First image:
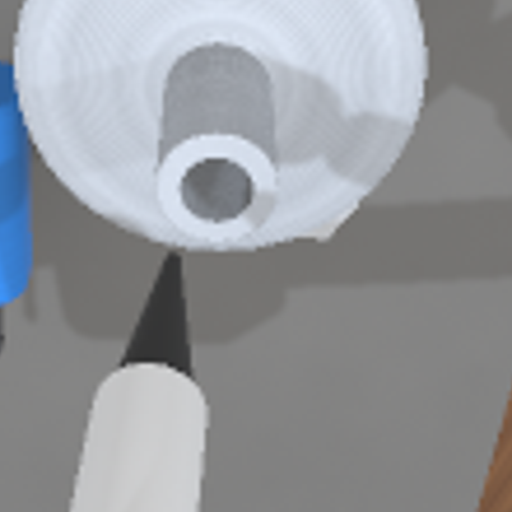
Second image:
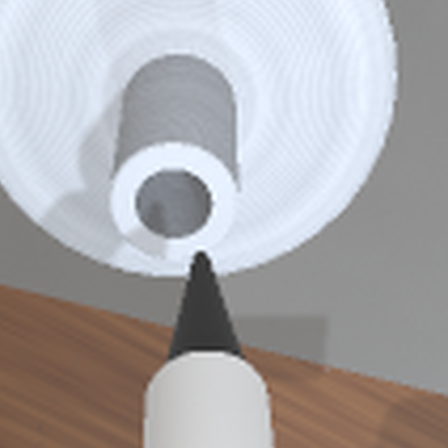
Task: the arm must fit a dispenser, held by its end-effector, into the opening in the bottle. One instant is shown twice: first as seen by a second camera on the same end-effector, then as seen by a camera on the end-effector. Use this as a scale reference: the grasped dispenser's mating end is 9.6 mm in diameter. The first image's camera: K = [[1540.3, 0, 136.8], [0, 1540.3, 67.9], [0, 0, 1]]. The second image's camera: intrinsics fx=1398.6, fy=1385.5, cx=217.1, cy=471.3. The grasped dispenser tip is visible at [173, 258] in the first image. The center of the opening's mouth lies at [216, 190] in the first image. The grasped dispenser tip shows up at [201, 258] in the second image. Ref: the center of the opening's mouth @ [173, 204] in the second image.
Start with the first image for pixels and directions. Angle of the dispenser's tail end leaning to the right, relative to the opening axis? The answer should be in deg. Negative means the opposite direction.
-2.5

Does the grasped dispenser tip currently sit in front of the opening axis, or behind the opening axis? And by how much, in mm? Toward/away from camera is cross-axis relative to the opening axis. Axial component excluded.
In front, 3.0 mm

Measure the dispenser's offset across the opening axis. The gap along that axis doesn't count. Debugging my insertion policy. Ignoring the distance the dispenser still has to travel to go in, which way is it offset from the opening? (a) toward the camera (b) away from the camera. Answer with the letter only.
a

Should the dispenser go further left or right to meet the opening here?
right

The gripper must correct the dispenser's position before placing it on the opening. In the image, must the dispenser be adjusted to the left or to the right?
To the right

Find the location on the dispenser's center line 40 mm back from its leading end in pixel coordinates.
[143, 456]

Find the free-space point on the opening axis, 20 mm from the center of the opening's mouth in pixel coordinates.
[215, 265]

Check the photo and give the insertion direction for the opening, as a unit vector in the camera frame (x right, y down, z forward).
[0.05, -0.41, 0.91]

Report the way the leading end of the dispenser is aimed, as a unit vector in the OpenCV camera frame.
[0.10, -0.39, 0.92]

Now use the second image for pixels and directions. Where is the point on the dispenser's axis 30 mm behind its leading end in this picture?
[206, 391]

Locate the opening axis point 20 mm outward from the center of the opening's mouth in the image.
[169, 277]

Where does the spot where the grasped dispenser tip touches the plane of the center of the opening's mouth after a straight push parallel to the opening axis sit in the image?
[202, 171]

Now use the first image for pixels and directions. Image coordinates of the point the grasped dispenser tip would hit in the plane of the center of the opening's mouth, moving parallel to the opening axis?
[178, 169]
